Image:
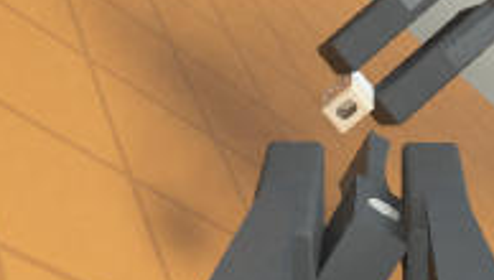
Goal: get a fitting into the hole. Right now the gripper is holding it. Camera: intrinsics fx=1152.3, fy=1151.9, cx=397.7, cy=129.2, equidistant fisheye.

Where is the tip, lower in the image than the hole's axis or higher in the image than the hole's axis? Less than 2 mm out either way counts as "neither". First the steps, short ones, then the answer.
Tip at (364, 149), hole at (346, 110)
Gap along the axis ≈ 25.7 mm
Pushed straight in, it lands at (366, 118)
Its miss has a component of 8.1 px toward the bottom of the picture
Scale that way ≈ 5.33 px/mm
Offset = 8.1 / 5.33 = 1.5 mm
=> neither

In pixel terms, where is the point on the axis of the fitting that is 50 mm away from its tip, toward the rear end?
(361, 241)

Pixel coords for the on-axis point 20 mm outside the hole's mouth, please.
(343, 132)

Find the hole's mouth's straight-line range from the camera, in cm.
21.2 cm

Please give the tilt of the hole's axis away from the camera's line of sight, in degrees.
11°

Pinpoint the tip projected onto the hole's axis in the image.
(342, 140)
